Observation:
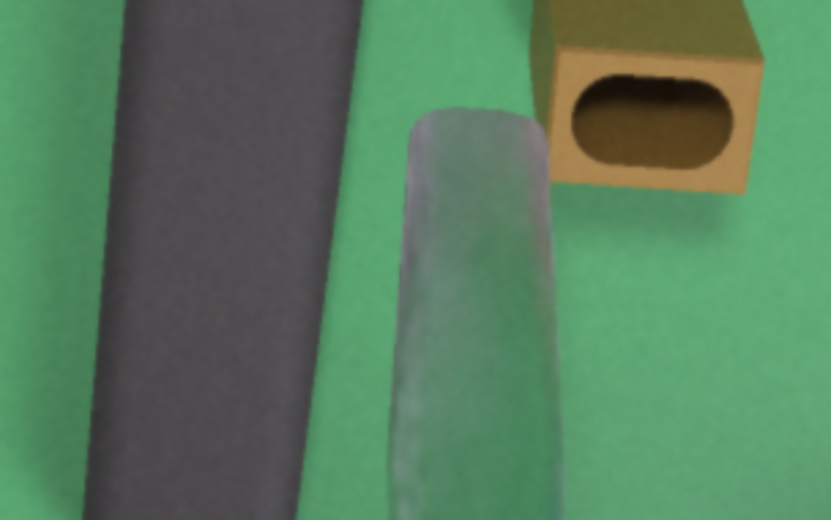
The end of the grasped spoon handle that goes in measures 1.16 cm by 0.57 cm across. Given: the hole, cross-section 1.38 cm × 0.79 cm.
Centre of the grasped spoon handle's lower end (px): [478, 128]
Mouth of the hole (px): [652, 122]
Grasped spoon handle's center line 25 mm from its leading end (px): [477, 245]
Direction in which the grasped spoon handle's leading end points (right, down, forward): [0.05, -0.57, 0.82]
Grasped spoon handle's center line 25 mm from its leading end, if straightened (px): [483, 230]
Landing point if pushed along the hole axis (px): [477, 118]
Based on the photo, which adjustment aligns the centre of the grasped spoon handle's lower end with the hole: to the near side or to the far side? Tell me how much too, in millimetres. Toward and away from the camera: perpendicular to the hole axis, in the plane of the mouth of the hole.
2.8 mm to the far side
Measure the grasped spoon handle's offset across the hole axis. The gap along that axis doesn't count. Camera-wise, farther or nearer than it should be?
Nearer
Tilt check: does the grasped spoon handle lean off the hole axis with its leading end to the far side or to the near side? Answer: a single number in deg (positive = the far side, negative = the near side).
-2.5
